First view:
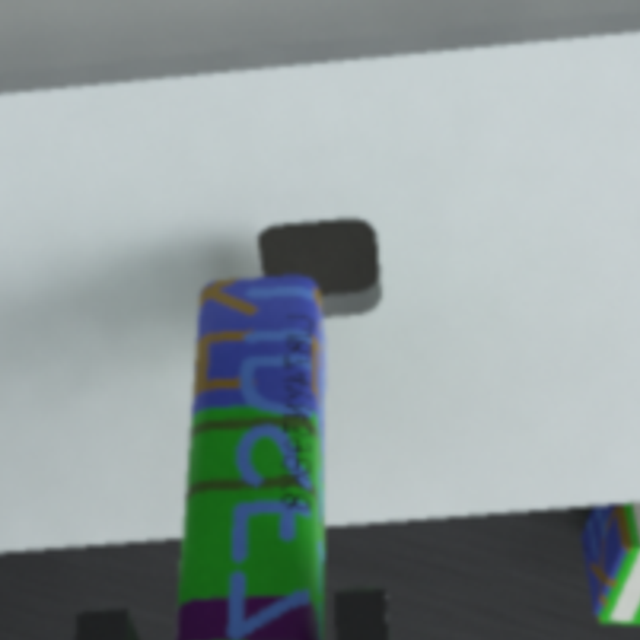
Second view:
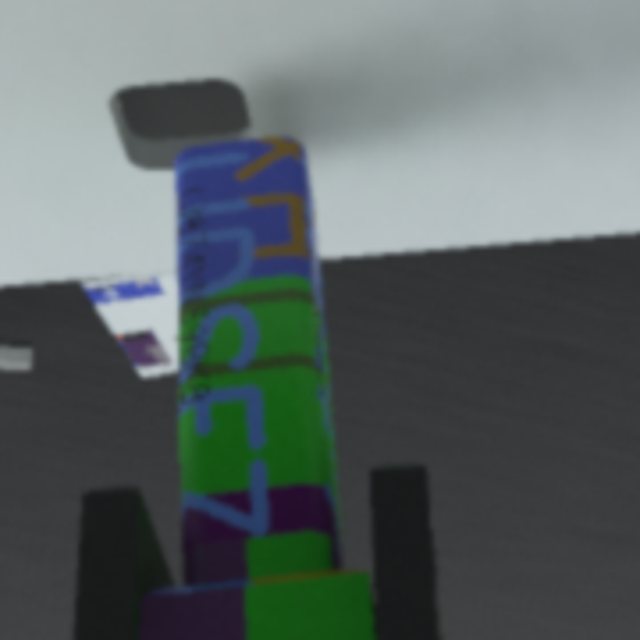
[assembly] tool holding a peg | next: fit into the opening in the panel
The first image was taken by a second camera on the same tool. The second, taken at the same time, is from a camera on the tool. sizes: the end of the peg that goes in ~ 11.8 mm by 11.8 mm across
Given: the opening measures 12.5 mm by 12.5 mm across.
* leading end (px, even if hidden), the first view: (264,315)
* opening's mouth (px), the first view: (319,271)
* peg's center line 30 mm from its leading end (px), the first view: (254,562)
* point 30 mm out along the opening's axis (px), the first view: (326,481)
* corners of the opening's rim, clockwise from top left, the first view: (251,226), (375,215), (383,313), (266,323)
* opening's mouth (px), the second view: (183,126)
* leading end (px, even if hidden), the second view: (245,181)
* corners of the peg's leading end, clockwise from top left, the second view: (179,147), (295,133), (308,213), (199,226)
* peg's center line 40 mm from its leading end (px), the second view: (265,557)
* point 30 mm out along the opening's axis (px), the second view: (182,408)
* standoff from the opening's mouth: 7 mm
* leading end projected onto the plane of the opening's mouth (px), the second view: (245,123)
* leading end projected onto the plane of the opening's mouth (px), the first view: (264,273)
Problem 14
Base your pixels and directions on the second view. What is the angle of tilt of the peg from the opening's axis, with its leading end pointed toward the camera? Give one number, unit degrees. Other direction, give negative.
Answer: -6.8
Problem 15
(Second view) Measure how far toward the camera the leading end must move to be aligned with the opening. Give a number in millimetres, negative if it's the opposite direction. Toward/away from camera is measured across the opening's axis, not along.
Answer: -1
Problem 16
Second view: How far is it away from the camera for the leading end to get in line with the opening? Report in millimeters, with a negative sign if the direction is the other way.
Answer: 1
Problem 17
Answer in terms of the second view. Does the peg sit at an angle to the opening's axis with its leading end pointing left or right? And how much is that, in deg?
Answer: left, 1.3°
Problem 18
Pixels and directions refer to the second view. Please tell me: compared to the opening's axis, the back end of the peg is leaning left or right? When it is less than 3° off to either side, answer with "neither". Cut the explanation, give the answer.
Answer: neither
